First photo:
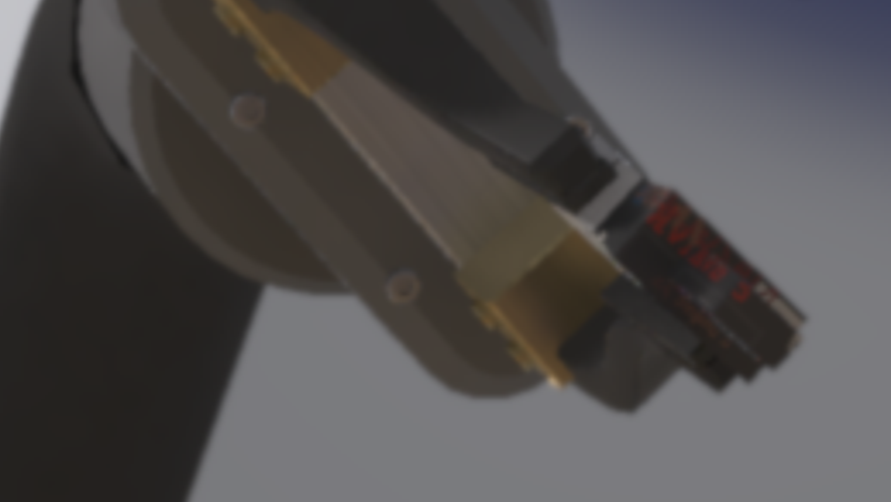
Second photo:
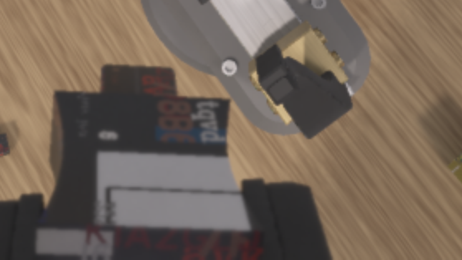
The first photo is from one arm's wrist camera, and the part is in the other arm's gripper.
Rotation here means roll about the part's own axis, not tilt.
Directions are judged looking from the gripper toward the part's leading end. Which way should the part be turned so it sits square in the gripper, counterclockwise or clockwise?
Counterclockwise
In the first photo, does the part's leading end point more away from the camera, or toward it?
Toward
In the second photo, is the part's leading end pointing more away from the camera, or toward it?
Away
